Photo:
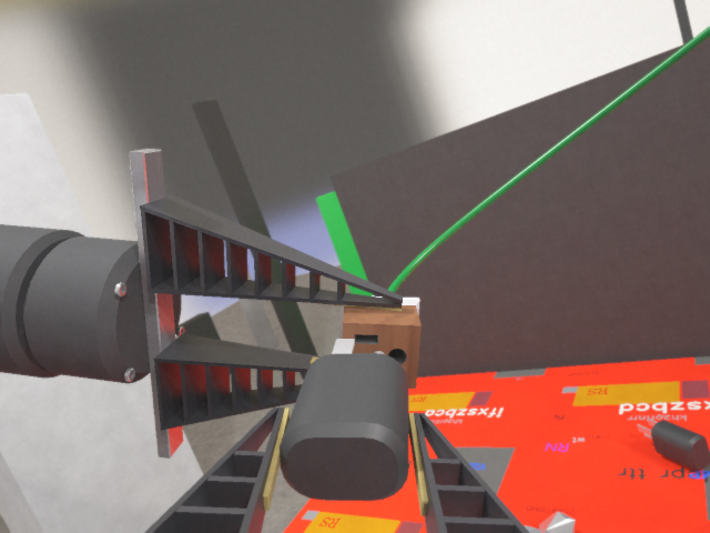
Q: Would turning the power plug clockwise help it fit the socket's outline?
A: Yes.

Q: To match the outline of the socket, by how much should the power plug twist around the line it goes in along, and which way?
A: Clockwise, 6°.

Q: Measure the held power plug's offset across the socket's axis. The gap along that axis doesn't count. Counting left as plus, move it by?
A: -6.3 mm

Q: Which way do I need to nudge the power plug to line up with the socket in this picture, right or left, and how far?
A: Right, 6.3 mm

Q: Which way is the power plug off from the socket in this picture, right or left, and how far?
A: Left, 6.3 mm

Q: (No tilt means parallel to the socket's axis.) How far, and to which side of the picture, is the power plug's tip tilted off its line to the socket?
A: 5° to the right
